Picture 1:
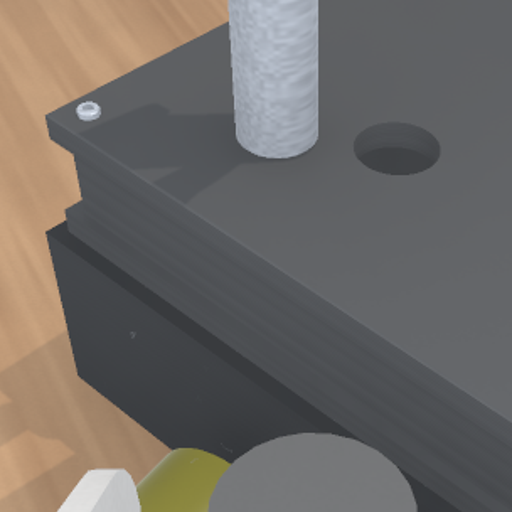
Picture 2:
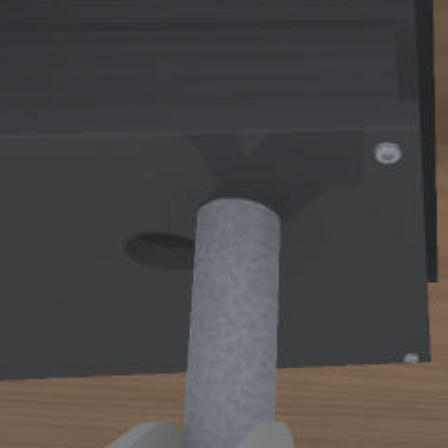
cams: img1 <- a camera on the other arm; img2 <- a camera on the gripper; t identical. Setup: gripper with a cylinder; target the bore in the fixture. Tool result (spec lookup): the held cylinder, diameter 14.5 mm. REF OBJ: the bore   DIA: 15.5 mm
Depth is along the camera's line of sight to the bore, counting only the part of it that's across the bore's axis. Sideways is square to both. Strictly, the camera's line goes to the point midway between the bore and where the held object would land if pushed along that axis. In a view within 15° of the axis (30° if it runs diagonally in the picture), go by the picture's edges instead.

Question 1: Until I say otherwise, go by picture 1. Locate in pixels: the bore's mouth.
[397, 148]
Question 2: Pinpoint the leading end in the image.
[277, 136]
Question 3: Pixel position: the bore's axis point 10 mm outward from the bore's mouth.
[400, 99]
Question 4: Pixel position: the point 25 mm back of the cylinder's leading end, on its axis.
[273, 6]
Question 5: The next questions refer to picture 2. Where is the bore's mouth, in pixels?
[167, 252]
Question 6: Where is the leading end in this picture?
[239, 217]
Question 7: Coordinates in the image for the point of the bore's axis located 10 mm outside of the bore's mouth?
[163, 298]
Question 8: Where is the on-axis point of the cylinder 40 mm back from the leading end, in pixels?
[229, 426]
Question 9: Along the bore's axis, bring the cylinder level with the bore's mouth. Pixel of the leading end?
[239, 216]
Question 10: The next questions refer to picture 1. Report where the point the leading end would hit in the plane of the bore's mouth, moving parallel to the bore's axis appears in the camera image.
[277, 136]
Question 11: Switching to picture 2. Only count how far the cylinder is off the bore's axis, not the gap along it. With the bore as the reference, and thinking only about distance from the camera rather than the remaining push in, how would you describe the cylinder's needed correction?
Further from the camera
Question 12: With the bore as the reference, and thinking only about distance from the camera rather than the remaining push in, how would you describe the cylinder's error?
Closer to the camera than the target
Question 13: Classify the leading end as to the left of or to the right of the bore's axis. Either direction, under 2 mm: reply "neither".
Right
